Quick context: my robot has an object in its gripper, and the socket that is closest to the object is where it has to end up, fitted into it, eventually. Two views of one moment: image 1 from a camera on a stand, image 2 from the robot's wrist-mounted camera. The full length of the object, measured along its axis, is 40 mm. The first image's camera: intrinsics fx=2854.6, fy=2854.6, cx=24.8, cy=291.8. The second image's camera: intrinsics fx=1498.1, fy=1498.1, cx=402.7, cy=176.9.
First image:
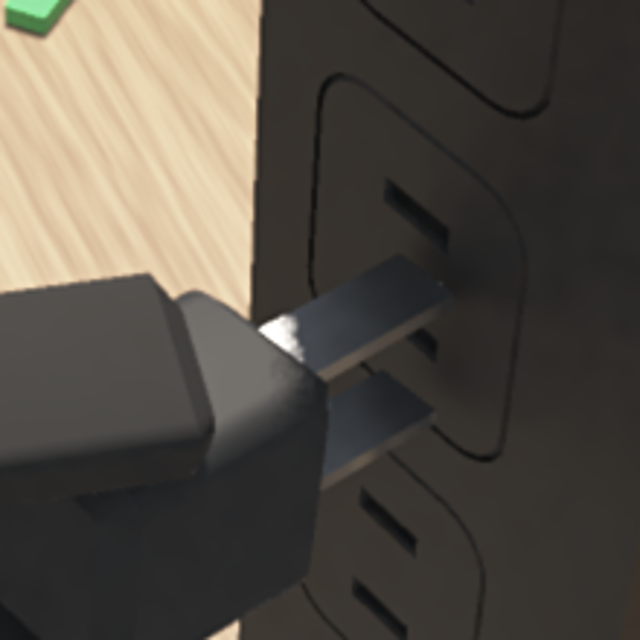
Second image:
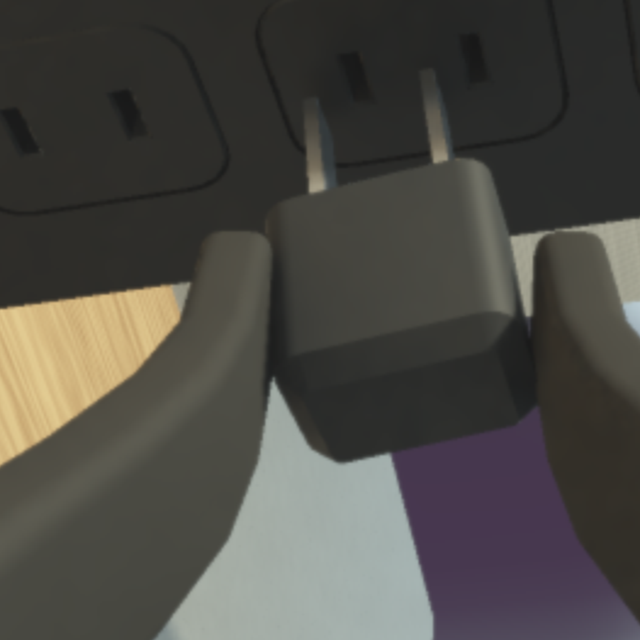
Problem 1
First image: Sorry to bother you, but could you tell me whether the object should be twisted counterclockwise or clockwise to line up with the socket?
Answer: Clockwise
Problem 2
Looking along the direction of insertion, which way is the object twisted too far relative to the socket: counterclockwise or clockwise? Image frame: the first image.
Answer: counterclockwise
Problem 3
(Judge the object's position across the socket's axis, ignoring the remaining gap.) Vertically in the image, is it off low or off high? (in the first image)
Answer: Low
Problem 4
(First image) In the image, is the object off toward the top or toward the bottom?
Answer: Bottom
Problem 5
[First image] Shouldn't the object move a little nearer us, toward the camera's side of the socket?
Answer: Yes
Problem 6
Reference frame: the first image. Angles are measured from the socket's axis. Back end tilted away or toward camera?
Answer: toward
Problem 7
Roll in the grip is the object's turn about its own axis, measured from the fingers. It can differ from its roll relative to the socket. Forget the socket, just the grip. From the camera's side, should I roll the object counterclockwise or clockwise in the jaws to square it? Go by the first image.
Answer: clockwise
